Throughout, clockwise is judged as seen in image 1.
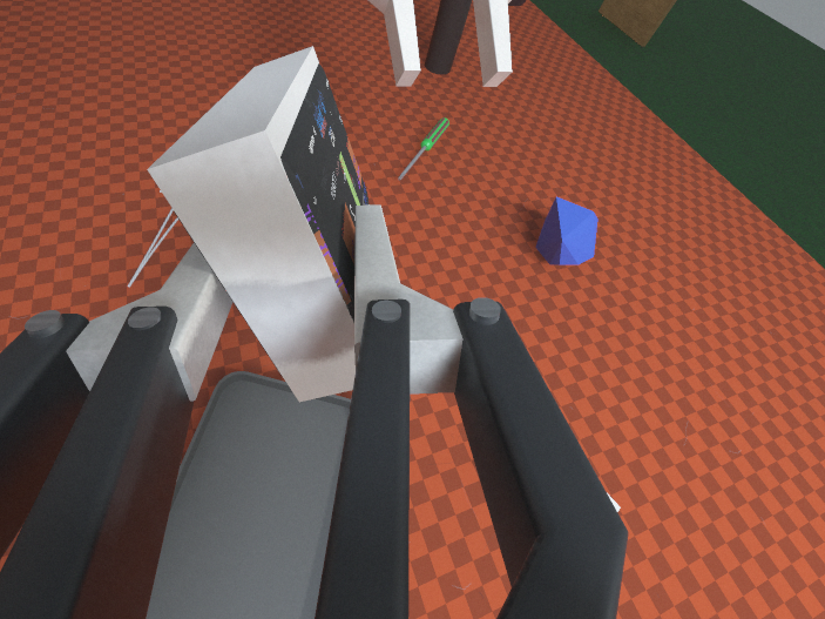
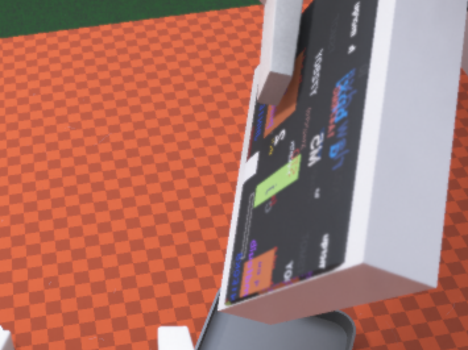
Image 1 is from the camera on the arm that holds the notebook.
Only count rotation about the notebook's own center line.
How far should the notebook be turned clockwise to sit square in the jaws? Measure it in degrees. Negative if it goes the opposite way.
17

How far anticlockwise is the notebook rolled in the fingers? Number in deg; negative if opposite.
17

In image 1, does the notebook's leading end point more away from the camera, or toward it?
away
